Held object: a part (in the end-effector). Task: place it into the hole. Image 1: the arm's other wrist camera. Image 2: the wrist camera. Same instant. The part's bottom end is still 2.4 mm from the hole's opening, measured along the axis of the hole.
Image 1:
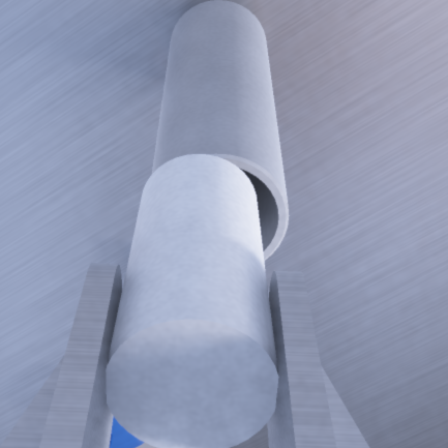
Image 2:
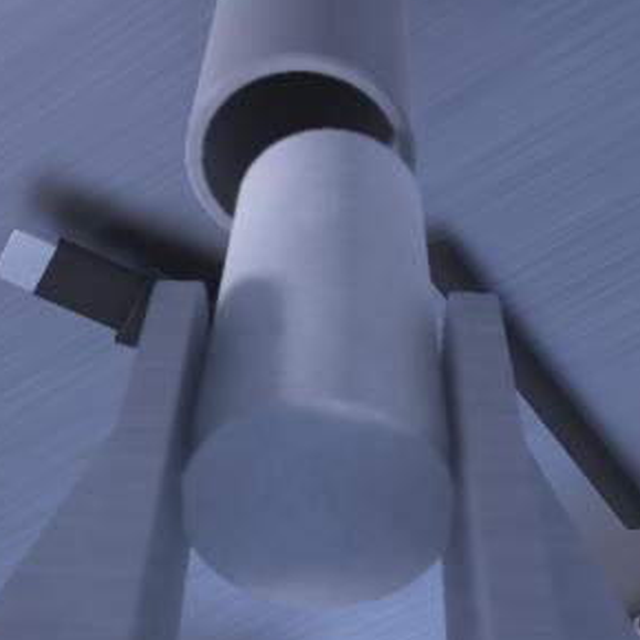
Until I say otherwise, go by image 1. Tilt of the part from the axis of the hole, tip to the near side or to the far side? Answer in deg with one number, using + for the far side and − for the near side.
0.0
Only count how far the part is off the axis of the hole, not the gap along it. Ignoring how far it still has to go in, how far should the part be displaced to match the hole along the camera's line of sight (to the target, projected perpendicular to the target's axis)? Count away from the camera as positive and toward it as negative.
+3.4 mm
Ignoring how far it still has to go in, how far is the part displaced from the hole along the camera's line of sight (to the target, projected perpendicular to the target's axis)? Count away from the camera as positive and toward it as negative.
-3.4 mm
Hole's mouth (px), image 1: (217, 218)
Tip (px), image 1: (198, 205)
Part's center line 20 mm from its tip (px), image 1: (195, 293)
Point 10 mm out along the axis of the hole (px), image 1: (217, 259)
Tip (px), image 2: (329, 210)
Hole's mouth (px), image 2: (300, 160)
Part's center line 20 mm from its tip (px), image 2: (323, 353)
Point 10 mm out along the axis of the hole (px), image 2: (295, 222)
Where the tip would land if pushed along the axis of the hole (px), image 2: (330, 195)
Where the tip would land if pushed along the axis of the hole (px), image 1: (199, 196)
